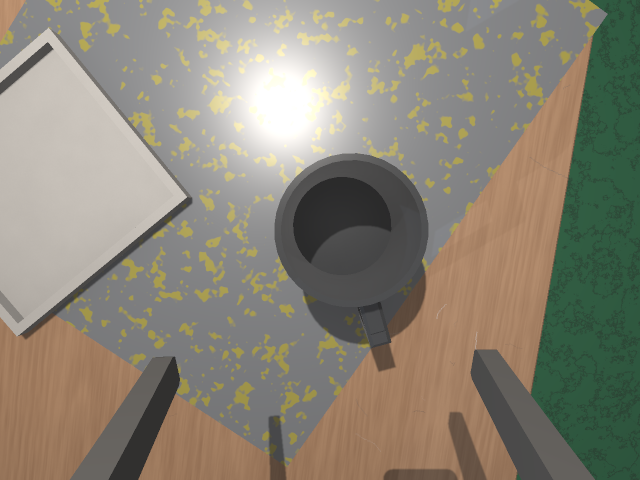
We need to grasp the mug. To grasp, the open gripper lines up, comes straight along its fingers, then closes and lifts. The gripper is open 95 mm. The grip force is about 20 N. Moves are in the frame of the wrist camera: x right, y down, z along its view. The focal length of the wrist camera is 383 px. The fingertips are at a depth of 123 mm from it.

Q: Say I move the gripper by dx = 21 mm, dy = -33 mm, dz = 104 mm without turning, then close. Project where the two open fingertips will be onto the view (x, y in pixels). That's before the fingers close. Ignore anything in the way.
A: (277, 253) and (438, 249)

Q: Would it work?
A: Yes.

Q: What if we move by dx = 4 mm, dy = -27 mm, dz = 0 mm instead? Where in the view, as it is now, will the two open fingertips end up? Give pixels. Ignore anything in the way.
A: (190, 285) and (485, 278)

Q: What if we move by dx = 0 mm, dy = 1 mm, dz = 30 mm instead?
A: (205, 344) and (442, 339)

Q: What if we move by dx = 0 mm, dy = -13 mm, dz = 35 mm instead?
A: (208, 307) and (439, 302)

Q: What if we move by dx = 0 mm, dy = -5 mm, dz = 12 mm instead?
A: (189, 344) and (459, 338)

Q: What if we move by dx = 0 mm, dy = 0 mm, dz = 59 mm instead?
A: (223, 326) and (423, 322)

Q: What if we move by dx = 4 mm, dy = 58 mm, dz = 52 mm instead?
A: (228, 456) and (435, 452)

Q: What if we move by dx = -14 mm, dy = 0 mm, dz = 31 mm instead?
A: (170, 342) and (406, 337)
